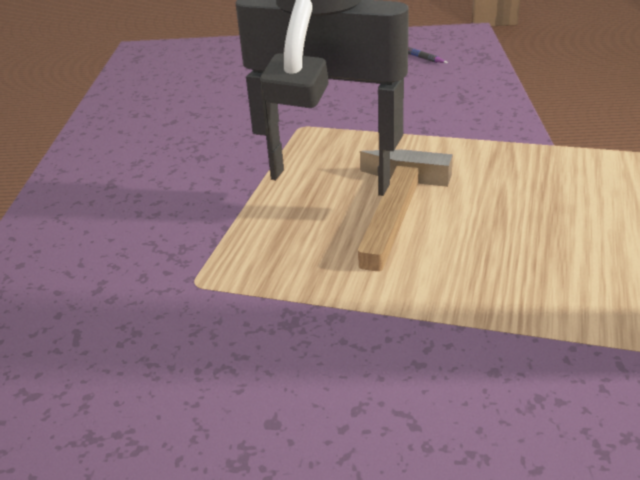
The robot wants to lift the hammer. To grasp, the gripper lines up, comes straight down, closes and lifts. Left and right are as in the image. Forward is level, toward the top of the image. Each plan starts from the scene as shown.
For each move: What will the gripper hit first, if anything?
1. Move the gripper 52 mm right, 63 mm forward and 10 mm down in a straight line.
The hammer
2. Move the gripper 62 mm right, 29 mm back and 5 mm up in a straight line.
Nothing
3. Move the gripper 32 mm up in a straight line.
Nothing
